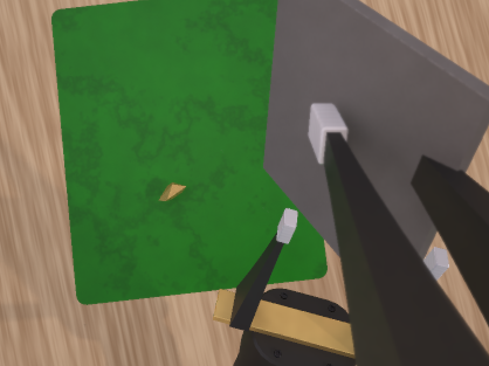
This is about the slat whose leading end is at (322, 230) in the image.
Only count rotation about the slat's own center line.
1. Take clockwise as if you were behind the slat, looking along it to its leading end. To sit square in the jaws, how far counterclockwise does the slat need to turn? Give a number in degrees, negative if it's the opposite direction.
-29

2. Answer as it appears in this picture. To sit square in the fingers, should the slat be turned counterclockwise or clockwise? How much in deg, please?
clockwise, 29°

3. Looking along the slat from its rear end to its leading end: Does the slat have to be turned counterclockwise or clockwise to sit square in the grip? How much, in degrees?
clockwise, 29°
